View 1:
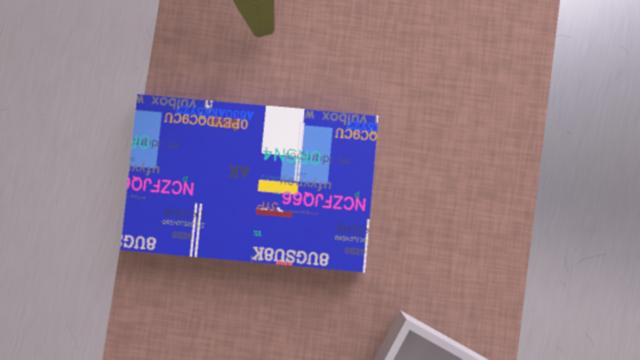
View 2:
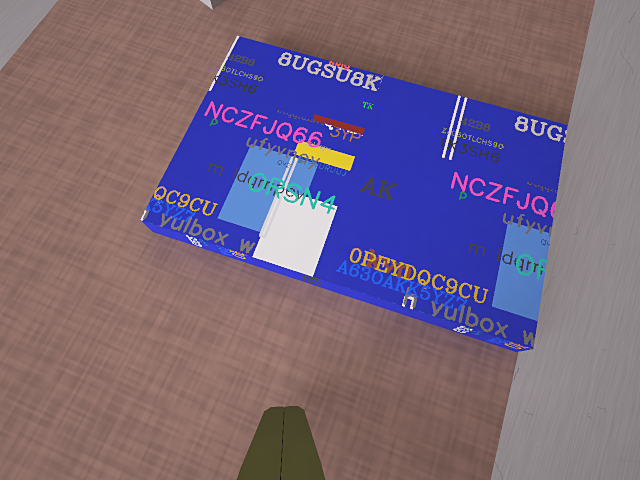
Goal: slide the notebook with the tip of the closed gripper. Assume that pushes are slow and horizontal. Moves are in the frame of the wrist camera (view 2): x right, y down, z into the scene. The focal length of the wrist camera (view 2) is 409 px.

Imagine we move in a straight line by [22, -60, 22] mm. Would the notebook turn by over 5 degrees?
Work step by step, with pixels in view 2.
The push goes from [284, 410] to [349, 218].
In view 2, it goes mostly up.
The center of mass is at [362, 177].
The push's line passes through the center of mass.
Pushing up, through the center of mass, slides it with almost no turn.
Answer: No.

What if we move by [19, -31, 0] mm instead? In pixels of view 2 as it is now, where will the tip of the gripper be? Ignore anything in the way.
[348, 309]

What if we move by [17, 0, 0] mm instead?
[341, 409]
